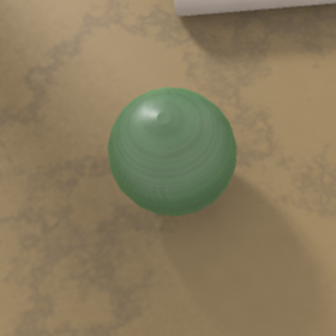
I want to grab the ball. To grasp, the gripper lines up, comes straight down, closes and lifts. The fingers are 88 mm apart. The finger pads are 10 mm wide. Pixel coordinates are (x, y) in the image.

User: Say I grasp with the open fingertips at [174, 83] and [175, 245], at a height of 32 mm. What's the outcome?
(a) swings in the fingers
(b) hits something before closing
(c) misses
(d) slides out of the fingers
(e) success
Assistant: e
